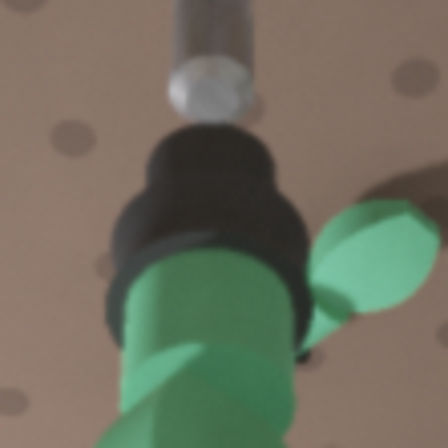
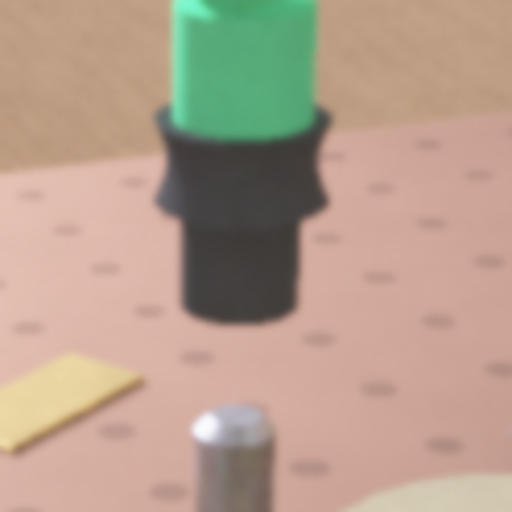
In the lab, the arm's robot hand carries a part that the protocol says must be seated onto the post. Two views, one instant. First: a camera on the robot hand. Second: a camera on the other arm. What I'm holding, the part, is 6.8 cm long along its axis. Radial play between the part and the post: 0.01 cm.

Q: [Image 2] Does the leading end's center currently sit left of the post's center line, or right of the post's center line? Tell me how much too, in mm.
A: 0 mm

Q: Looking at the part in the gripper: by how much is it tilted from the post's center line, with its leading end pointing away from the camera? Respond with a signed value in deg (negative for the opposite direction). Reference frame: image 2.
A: 0
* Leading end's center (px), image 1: (211, 173)
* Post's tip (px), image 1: (212, 100)
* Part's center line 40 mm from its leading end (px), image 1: (208, 415)
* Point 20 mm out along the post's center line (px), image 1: (210, 197)
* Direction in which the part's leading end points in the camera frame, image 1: [0.01, -0.64, 0.77]
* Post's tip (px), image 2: (236, 415)
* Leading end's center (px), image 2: (238, 305)
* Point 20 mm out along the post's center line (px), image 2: (239, 272)
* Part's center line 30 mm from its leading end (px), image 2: (244, 75)
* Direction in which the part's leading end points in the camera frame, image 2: [0.02, 0.89, 0.46]
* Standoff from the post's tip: 16 mm
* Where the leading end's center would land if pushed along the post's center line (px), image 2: (236, 415)
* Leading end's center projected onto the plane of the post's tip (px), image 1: (212, 100)
